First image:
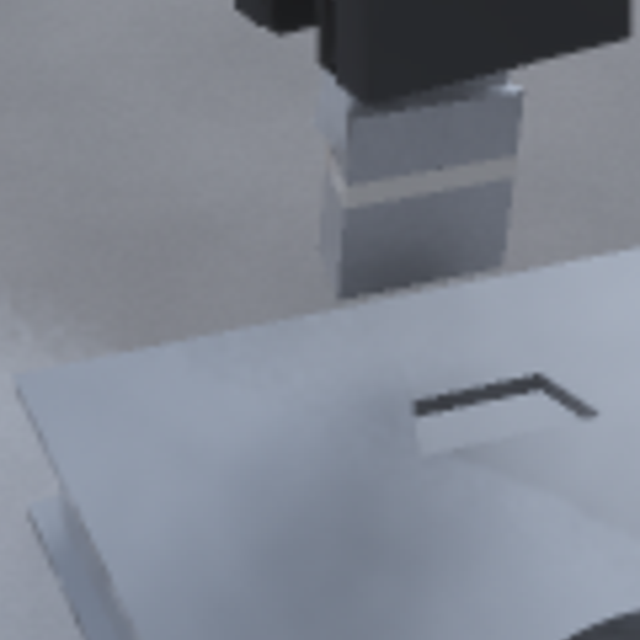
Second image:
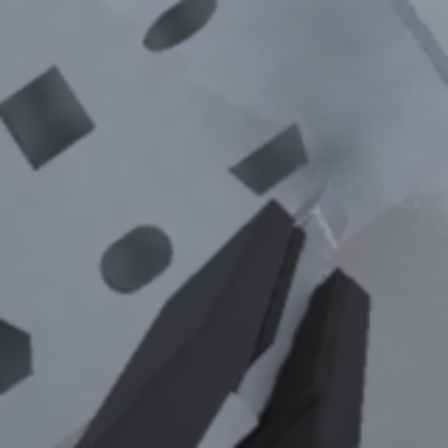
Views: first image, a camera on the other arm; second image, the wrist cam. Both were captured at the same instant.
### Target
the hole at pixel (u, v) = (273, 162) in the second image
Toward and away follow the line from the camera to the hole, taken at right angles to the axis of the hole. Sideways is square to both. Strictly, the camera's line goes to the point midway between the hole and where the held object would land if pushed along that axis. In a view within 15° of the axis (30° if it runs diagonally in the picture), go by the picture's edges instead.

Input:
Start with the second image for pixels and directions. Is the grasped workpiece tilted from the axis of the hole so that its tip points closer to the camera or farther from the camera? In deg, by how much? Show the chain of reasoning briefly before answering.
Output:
Tip at [313, 222]
30 mm back along its center line: [251, 350]
If it were straight, that would be at [269, 337]
The difference has a component of 20.5 px farther from the camera
At about 7.63 px/mm, that's 20.5 / 7.63 = 2.7 mm
Its back end leans asin(2.7 / 30) = 5° that way, so its tip points closer to the camera
=> 5° closer
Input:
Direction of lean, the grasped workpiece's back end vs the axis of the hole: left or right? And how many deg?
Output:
3° left
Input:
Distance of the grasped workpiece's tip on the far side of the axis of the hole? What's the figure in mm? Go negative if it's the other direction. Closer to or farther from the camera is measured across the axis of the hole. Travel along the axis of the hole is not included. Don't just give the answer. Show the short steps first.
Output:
The second image: tip at [313, 222], hole at [273, 162]
The first image: tip at [399, 264], hole at [494, 411]
Let g be the gap along the axis, d the offset away from the second image's camera, and s the offset to the right in the second image
s ≈ 10.7 mm
In the second image it looks 4.5 mm out along the axis: 0.45 g + 0.89 d - 0.06 s = 4.5
In the first image it looks 11.3 mm out along the axis: 0.82 g + 0.45 d + 0.35 s = 11.3
Solving: g = 8.4 mm, d = 1.5 mm
=> 1.5
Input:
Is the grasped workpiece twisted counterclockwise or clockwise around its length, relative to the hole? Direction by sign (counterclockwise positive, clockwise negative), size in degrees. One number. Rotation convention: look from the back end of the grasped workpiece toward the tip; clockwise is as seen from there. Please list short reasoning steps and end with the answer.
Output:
Across its tip, its midline runs from [300, 207] to [327, 237]
Matched to the hole, that would run from [302, 205] to [325, 238]
So it's rolled about 9° counterclockwise
=> 9
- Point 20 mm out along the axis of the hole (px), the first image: [497, 186]
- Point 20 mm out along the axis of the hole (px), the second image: [241, 220]
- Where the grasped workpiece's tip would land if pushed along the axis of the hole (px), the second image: [323, 197]
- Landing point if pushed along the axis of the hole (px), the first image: [400, 355]
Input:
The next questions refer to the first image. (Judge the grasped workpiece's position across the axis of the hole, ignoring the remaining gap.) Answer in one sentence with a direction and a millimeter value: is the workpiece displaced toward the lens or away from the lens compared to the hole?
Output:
It is displaced 7.8 mm away from the lens.
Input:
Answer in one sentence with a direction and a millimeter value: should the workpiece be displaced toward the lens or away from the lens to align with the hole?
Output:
It should be displaced 7.8 mm toward the lens.
